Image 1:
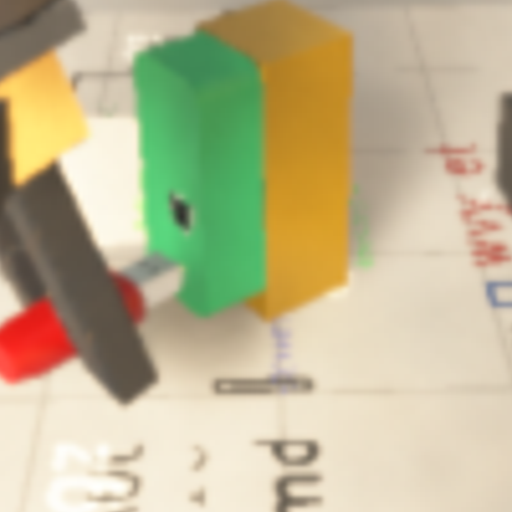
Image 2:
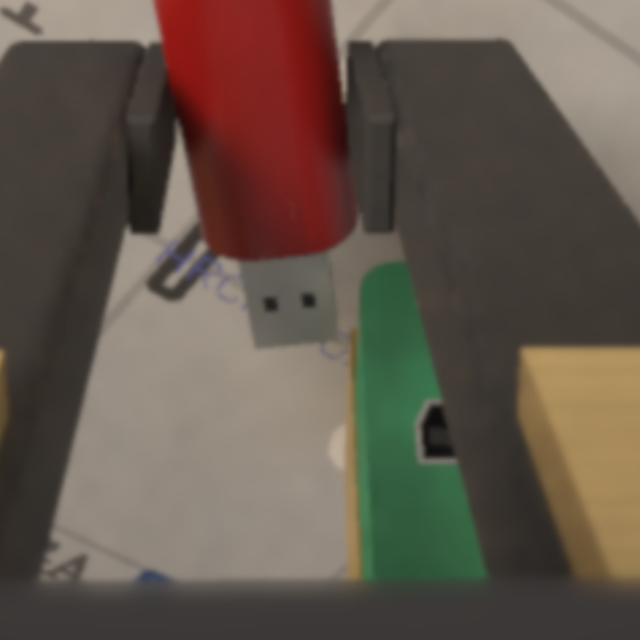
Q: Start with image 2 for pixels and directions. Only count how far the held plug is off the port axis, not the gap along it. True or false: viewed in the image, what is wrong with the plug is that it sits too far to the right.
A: False

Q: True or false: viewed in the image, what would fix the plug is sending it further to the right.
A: True

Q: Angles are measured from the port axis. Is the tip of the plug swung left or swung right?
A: It's swung right.

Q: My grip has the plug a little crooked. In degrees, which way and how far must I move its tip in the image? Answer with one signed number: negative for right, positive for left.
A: 7°

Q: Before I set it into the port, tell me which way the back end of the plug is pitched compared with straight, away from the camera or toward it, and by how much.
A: Toward the camera by 2°

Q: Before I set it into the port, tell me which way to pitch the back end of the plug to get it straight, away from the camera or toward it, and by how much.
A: Away from the camera by 2°
